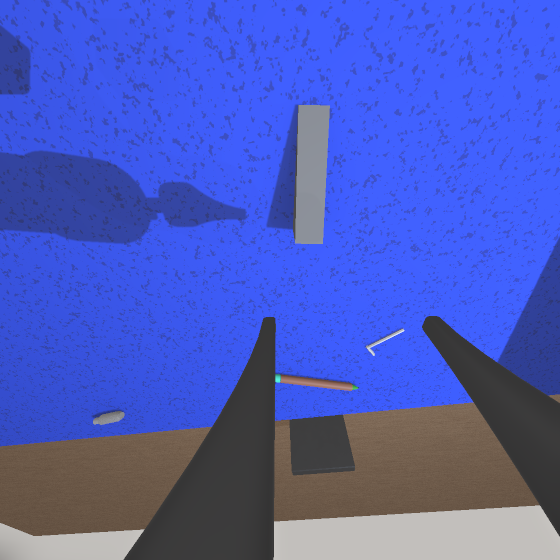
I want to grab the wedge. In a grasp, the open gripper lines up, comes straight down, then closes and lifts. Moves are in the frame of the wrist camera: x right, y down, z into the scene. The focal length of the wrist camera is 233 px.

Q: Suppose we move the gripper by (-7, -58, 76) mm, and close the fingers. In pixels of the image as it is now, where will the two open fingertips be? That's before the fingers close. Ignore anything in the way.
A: (268, 228) and (353, 228)

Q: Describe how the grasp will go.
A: The fingers miss it, and close on air.

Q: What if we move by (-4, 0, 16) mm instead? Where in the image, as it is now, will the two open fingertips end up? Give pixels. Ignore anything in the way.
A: (268, 317) and (395, 316)

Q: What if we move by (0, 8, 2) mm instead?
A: (275, 340) and (420, 339)
